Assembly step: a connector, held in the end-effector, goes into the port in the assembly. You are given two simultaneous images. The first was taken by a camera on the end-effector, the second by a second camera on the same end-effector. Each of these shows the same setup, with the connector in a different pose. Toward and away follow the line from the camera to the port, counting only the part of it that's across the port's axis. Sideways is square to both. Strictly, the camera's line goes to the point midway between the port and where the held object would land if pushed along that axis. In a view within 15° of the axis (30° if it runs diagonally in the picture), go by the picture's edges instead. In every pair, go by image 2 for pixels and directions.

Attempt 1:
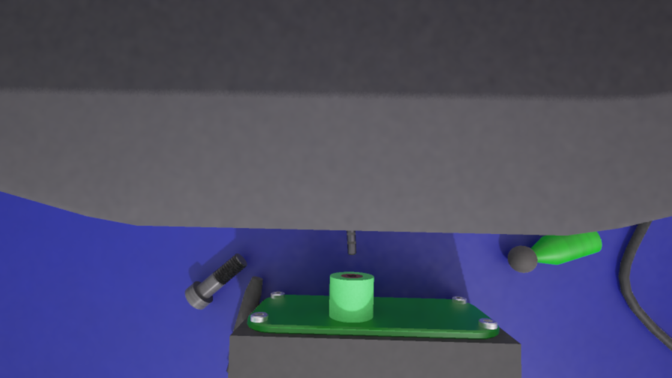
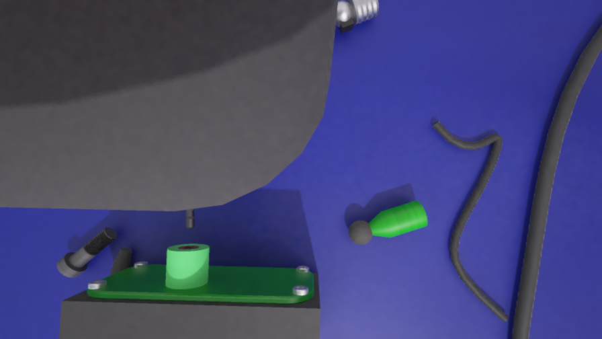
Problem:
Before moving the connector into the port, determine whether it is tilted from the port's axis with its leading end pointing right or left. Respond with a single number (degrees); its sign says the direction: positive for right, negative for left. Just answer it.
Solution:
4

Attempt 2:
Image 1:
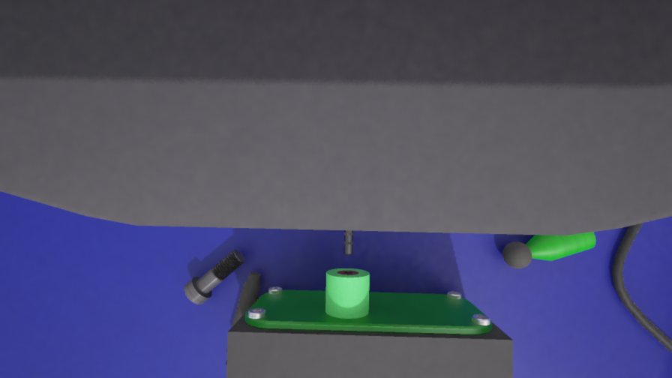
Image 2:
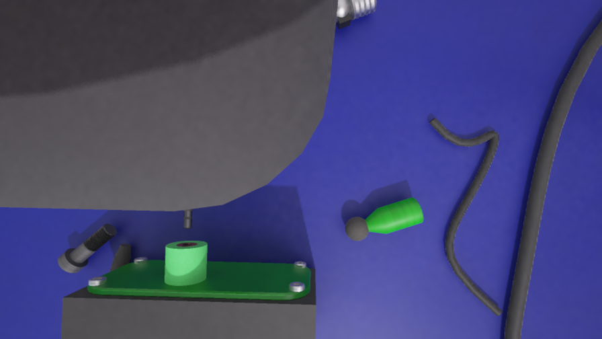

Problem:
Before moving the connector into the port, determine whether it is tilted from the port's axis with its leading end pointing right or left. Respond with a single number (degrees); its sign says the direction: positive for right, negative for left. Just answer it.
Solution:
0

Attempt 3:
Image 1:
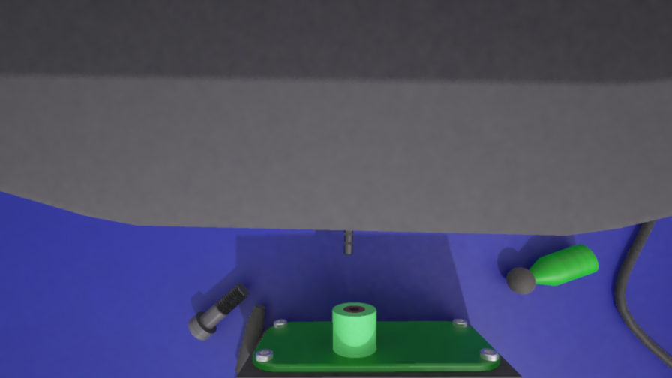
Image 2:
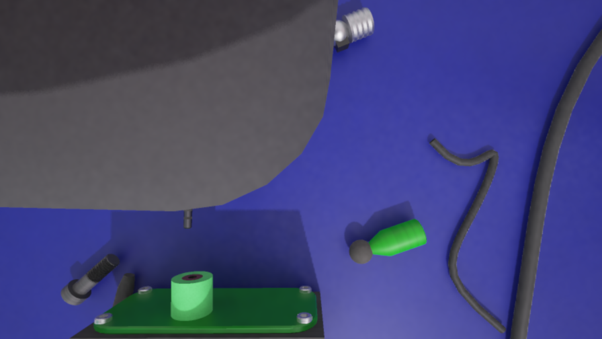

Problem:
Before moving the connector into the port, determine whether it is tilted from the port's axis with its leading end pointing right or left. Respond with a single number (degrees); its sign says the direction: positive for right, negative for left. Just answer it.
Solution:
-2

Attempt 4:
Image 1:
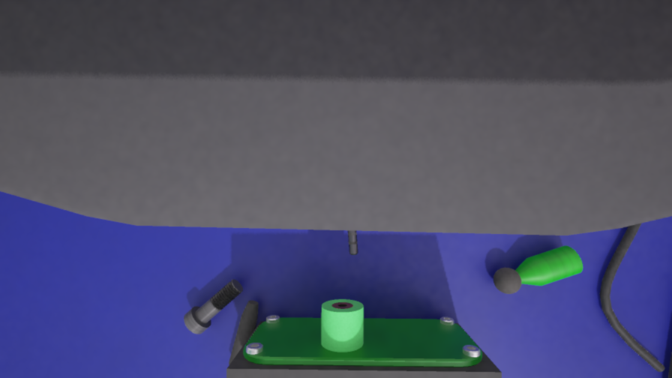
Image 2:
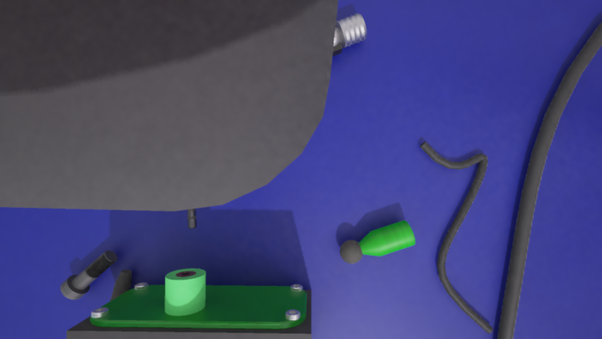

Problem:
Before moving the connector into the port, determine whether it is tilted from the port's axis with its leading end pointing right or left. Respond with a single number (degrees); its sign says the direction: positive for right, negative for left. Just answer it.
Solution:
4
